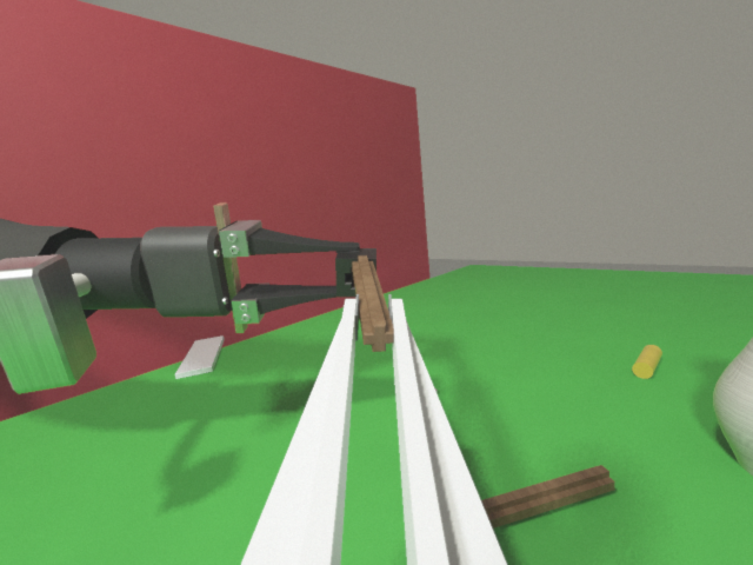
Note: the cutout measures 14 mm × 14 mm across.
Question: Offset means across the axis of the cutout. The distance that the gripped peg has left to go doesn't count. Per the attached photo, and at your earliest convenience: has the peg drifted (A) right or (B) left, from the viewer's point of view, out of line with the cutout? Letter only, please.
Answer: A

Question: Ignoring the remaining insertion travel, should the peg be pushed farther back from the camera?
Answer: Yes.

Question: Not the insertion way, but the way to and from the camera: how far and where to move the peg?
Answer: 10.4 mm farther from the camera

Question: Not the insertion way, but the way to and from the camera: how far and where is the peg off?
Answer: 10.4 mm too close to the camera

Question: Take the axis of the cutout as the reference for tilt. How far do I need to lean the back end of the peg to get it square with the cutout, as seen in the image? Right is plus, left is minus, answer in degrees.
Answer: -6.4°
